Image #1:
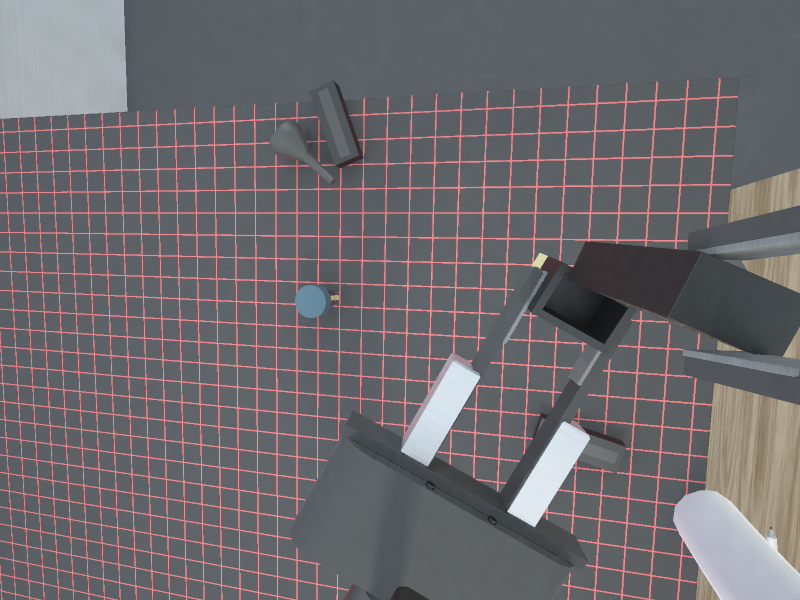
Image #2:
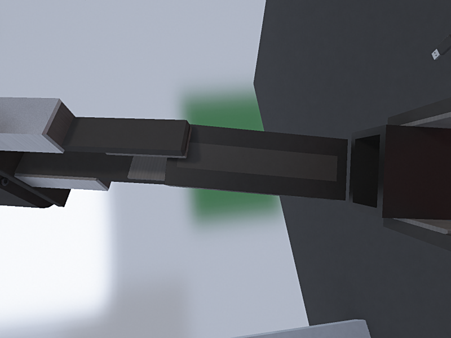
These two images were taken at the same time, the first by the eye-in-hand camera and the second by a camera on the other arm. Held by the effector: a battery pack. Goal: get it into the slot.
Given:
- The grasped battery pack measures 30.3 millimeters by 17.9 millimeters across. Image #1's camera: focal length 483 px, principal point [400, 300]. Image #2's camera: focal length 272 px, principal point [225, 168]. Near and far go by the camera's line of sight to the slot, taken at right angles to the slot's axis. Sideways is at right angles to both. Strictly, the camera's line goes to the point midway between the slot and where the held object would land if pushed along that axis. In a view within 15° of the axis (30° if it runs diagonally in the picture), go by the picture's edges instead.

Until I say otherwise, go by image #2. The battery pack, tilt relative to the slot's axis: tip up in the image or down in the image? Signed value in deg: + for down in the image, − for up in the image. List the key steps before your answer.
Tip at [338, 171]
50 mm back along its center line: [243, 162]
If it were straight, that would be at [243, 167]
The difference has a component of 4.4 px up in the image
At about 1.96 px/mm, that's 4.4 / 1.96 = 2.2 mm
Its rear end leans asin(2.2 / 50) = 3° that way, so its tip points down in the image
So: +3

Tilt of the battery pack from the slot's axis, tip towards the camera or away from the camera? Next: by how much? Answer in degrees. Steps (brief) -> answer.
If it were straight, the battery pack would be seen about 63° from end-on
It's seen about 65° from end-on
Its rear end leans 65 - 63 = 2° away from the camera, so its tip points towards the camera
So: 2 degrees towards

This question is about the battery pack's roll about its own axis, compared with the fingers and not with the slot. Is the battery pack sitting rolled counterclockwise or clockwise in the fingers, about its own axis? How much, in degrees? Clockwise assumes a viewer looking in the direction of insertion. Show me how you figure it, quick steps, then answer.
Across its tip, its midline runs from [337, 200] to [339, 142]
Square in the fingers, that would run from [342, 198] to [334, 146]
So it's rolled about 21° clockwise
So: 21 degrees clockwise

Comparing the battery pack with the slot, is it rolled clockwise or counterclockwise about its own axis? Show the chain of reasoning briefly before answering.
Across its tip, its midline runs from [337, 200] to [339, 142]
Matched to the slot, that would run from [335, 200] to [341, 142]
So it's rolled about 6° counterclockwise
So: counterclockwise

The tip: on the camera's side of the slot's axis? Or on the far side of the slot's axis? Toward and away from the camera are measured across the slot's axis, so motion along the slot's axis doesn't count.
far side

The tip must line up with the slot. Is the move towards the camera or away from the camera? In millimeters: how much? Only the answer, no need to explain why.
17.7 mm towards
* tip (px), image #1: [608, 274]
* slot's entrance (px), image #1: [584, 308]
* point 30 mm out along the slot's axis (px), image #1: [605, 323]
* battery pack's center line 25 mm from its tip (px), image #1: [633, 280]
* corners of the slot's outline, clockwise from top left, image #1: [565, 272], [628, 307], [604, 344], [542, 309]
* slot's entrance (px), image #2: [365, 170]
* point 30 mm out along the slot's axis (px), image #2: [301, 168]
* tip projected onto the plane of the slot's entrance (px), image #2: [345, 171]
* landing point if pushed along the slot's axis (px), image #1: [606, 273]

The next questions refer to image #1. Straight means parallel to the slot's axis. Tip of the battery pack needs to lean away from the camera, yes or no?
Yes

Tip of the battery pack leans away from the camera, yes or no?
No
